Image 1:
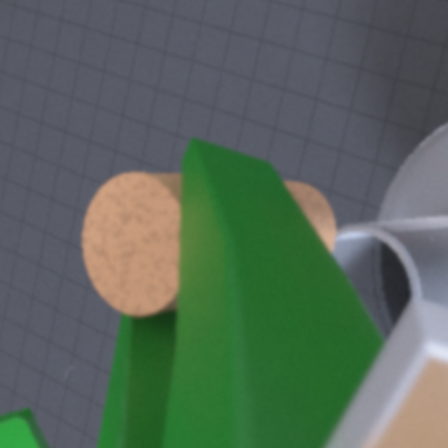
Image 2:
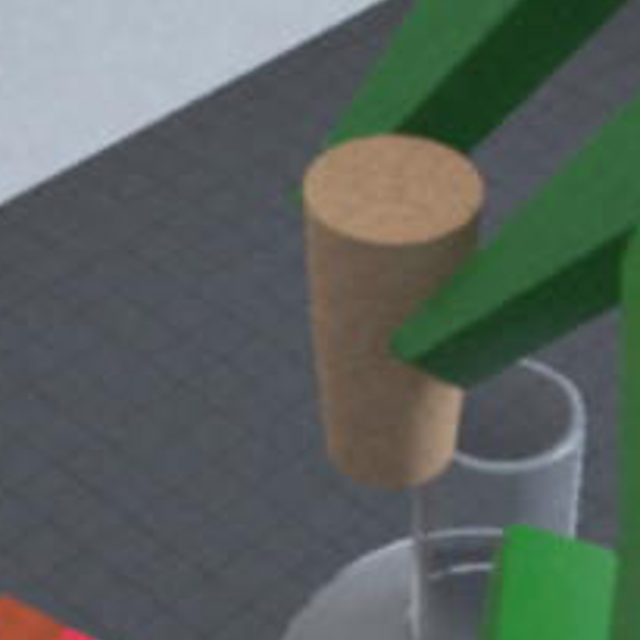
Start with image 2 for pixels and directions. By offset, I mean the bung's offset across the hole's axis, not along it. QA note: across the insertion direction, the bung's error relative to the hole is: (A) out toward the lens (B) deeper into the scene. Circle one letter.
A
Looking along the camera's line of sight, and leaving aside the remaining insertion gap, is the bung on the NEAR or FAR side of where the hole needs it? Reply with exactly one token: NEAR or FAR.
NEAR
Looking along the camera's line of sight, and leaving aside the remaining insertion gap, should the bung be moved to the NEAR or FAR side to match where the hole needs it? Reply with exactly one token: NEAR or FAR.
FAR
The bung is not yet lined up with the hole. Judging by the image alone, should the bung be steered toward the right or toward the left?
Toward the right
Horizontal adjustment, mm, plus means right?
13.7 mm
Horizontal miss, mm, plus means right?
-13.7 mm
